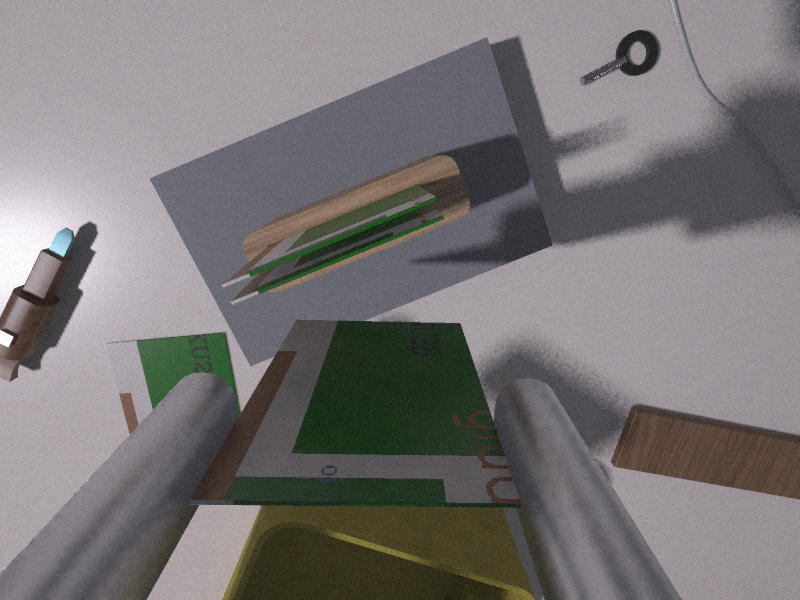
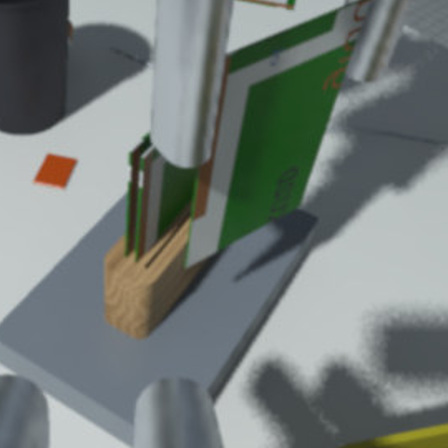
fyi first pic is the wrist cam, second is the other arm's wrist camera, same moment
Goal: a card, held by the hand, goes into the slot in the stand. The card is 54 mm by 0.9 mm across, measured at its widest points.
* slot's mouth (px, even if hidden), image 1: (353, 242)
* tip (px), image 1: (378, 322)
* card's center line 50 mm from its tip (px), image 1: (369, 396)
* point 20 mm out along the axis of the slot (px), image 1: (350, 253)
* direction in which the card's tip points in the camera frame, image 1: [-0.02, -0.29, 0.96]
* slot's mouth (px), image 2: (182, 223)
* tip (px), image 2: (244, 235)
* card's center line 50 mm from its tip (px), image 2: (270, 132)
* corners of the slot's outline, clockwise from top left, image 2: (213, 184), (216, 186), (148, 267), (145, 265)
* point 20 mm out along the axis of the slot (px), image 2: (188, 186)
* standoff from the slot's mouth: 1.15 cm
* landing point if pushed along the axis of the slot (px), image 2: (239, 255)
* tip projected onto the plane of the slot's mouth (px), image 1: (378, 311)
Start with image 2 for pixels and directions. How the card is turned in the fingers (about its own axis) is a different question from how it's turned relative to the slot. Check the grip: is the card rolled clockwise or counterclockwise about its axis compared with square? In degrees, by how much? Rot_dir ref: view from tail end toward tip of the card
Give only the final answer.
0°
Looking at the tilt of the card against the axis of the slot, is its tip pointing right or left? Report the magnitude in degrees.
right, 1°
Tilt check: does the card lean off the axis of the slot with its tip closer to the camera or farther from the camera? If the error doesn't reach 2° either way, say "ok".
farther
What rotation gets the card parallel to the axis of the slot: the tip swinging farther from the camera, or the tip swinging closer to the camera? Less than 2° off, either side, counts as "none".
closer
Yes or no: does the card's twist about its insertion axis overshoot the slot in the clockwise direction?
Yes
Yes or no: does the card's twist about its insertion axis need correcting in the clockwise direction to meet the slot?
No
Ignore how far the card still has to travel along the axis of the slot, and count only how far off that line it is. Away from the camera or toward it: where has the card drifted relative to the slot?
Toward it
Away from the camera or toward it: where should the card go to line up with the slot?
Away from it
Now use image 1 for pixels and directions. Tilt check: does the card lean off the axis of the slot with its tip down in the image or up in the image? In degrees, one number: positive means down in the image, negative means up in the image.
-1
